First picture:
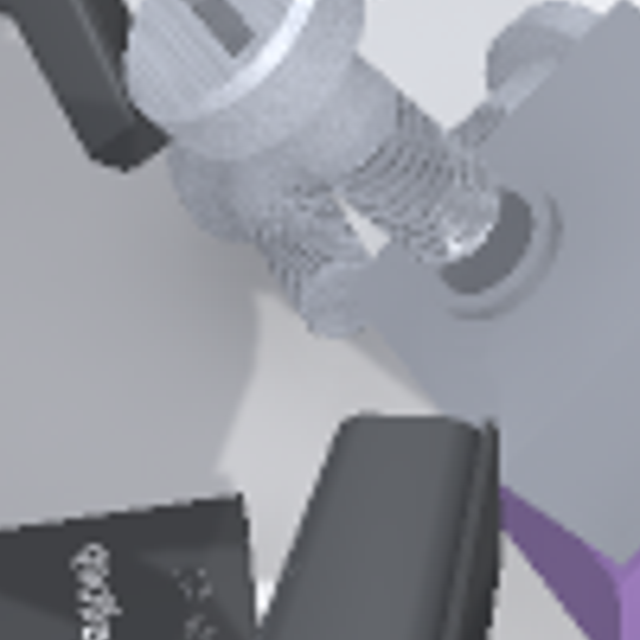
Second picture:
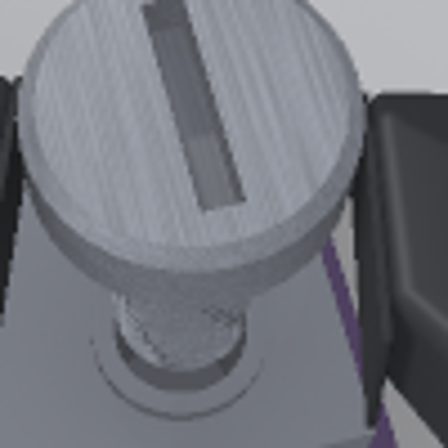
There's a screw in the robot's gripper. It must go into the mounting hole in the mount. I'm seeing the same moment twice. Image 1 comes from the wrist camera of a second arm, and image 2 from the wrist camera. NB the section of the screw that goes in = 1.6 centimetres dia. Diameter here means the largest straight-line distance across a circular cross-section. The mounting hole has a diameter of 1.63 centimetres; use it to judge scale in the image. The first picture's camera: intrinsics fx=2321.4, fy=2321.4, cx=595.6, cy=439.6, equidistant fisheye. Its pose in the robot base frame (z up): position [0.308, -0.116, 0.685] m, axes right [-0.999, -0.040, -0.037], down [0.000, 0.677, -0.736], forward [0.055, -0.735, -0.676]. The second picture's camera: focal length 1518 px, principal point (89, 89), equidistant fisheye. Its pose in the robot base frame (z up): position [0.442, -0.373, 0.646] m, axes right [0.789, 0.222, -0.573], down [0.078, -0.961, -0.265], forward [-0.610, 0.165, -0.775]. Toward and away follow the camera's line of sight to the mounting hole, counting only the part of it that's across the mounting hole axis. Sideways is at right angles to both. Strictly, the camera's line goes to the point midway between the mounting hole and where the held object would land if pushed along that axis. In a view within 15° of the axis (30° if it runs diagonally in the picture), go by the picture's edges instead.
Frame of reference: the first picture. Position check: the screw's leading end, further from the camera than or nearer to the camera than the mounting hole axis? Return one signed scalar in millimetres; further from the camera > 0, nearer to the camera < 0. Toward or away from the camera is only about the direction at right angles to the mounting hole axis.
0.0

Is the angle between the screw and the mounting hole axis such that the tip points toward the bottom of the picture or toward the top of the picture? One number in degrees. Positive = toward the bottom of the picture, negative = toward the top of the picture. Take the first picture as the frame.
1.1

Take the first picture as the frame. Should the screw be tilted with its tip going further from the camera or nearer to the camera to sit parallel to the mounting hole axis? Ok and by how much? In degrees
0.5° nearer

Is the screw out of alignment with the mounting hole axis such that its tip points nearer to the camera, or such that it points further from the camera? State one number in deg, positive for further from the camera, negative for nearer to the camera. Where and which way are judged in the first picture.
0.5
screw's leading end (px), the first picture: (455, 217)
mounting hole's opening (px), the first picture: (484, 241)
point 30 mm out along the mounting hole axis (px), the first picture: (353, 135)
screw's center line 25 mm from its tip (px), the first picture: (348, 124)
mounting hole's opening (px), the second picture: (180, 329)
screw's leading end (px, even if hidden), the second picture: (182, 309)
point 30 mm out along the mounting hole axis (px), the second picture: (191, 235)
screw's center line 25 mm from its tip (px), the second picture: (186, 227)
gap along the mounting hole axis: 7.0 mm
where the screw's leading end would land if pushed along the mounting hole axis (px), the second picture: (179, 329)
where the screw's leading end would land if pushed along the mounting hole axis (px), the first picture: (484, 241)
